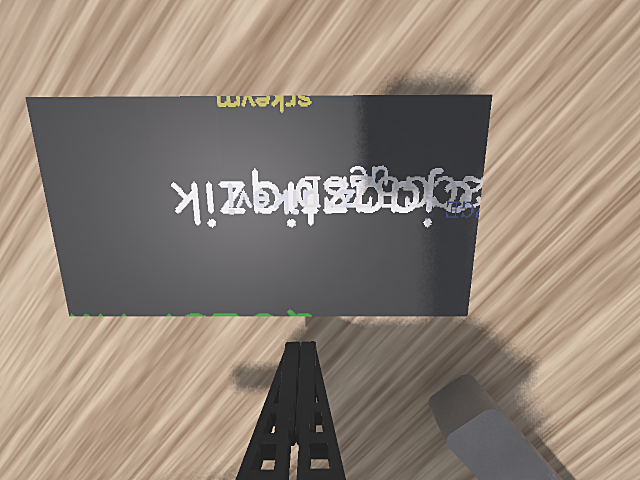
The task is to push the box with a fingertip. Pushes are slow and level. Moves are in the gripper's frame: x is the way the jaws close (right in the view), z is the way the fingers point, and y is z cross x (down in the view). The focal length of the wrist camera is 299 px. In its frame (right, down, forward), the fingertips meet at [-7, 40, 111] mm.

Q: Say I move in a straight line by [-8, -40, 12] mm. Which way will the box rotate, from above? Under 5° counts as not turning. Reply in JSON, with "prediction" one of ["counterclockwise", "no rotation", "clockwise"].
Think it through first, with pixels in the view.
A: The push goes from [301, 347] to [271, 239].
In the view, it goes mostly up.
The center of mass is at [270, 209]. Projected to the push's height, it's at [266, 212].
The push's line passes through the center of mass.
Pushing up, through the center of mass, slides it with almost no turn.
Answer: {"prediction": "no rotation"}
